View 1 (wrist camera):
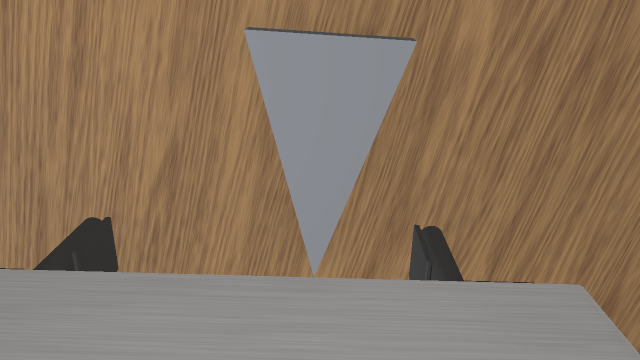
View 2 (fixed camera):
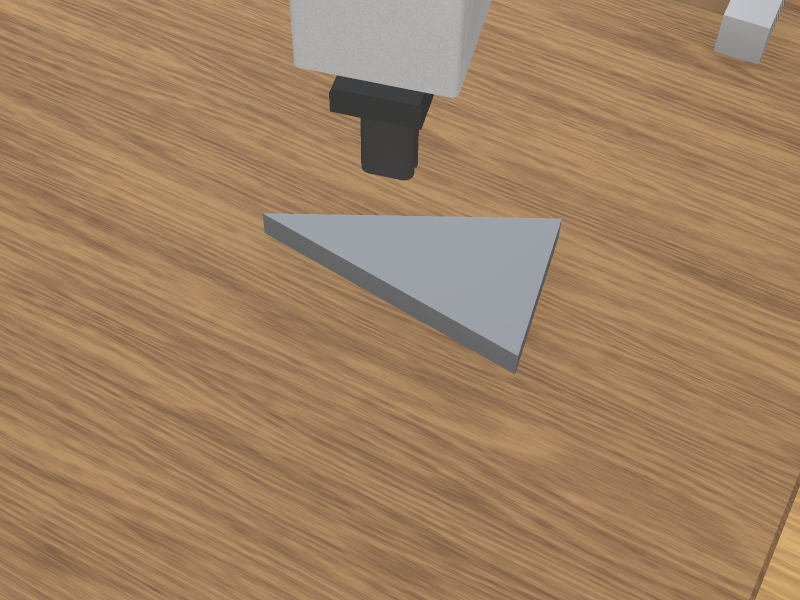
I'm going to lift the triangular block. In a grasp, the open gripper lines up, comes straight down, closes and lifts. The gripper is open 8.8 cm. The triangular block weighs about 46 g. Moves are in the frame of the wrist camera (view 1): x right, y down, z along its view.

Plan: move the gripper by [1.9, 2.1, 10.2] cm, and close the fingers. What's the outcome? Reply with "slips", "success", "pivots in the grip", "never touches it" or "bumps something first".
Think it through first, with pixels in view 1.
Open fingertips: [237, 258] and [410, 262]
Their height above the table: 0.5 cm
Way in: clear.
The fingers overlap it by 0.8 cm from their tips.
Width at the pads: 0.7 cm
Once gripped, the pads press on it about 15° from head-on.
Weight: about 46 g
Center of mass: [324, 123], 7.0 cm horizontally from the middle of where it's gripped
The pads can hold that.
Answer: success

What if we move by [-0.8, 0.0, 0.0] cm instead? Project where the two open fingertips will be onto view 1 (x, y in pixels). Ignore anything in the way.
[89, 244] and [385, 252]
